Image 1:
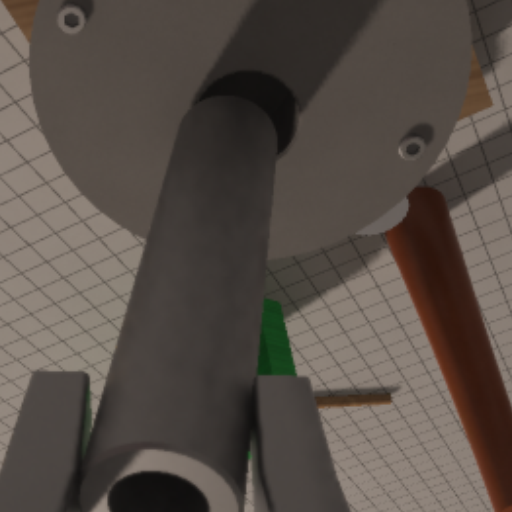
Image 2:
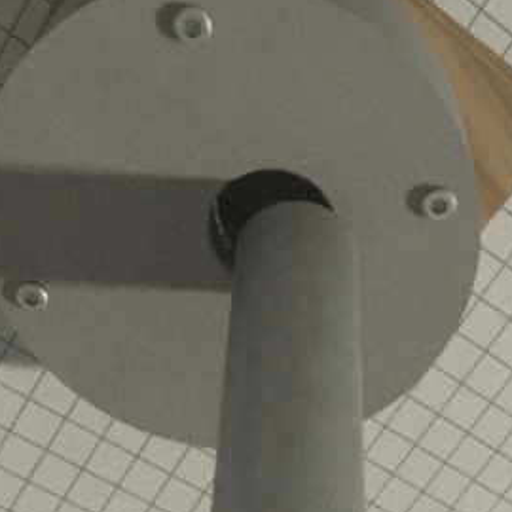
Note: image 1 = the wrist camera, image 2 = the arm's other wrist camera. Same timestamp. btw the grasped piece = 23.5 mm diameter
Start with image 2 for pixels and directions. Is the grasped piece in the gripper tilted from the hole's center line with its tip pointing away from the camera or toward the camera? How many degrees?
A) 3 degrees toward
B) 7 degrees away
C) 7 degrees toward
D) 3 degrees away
C
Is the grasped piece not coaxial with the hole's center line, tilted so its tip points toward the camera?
yes
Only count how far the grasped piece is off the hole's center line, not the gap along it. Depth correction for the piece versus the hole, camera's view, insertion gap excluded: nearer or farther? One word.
nearer
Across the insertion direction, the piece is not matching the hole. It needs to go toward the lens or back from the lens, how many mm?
Toward the lens, 2.1 mm.
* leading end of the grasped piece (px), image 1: (226, 142)
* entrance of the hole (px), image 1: (246, 121)
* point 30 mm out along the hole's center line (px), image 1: (253, 189)
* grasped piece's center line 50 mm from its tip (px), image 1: (204, 262)
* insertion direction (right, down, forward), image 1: [-0.01, -0.63, 0.78]
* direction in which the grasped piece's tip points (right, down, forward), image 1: [0.10, -0.59, 0.80]
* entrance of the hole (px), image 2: (271, 231)
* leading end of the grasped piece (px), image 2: (296, 254)
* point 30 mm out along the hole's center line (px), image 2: (262, 308)
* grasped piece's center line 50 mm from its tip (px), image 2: (291, 431)
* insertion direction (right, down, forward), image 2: [0.02, -0.66, 0.75]
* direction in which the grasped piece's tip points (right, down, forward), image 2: [0.00, -0.75, 0.66]
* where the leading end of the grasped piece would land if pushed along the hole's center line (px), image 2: (297, 244)
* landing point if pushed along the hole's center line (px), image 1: (226, 133)
